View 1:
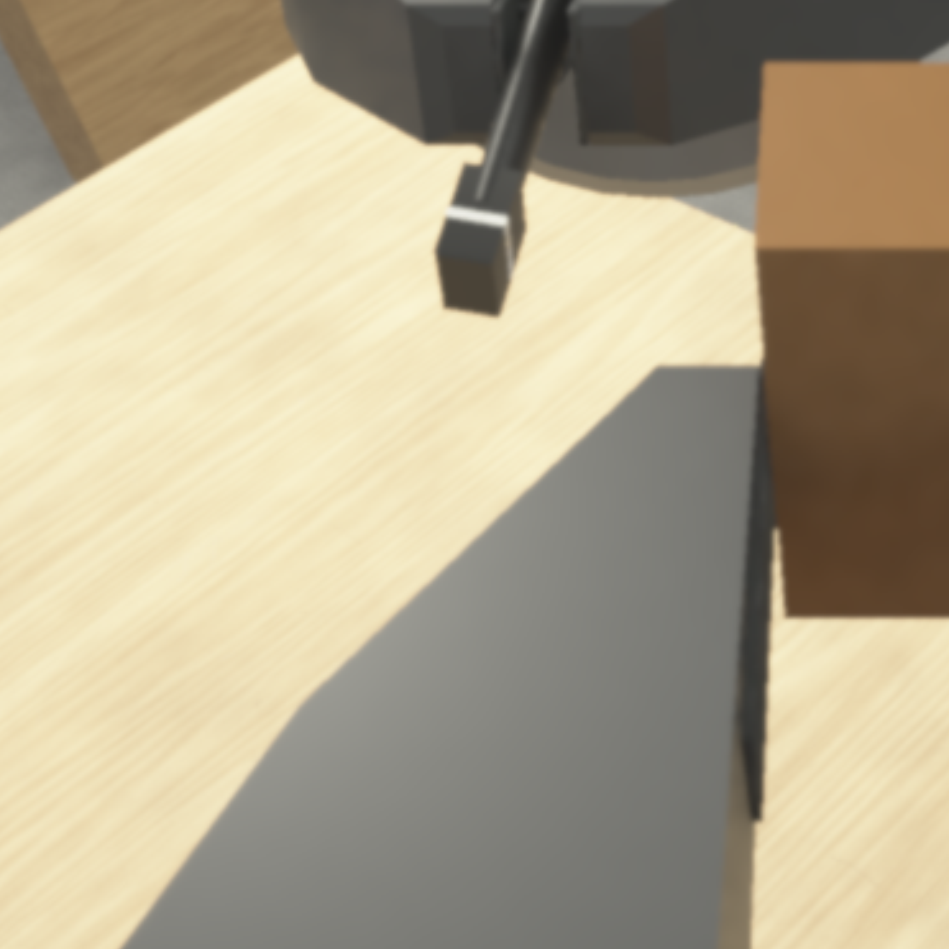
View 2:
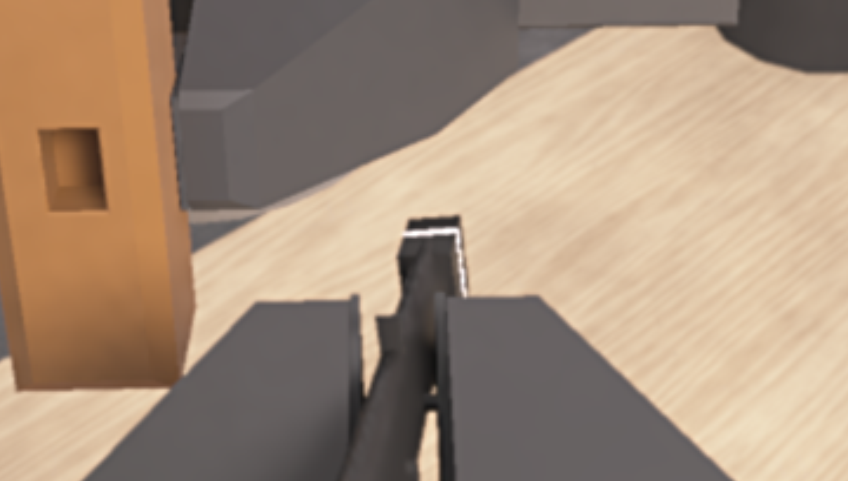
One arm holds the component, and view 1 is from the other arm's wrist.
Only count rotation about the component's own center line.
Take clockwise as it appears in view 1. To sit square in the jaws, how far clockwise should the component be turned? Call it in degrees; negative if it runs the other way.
-6
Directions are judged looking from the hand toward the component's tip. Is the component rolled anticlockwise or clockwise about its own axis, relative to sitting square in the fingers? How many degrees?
anticlockwise, 6°
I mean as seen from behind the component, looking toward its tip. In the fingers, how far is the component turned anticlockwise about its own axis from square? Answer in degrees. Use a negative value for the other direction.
6
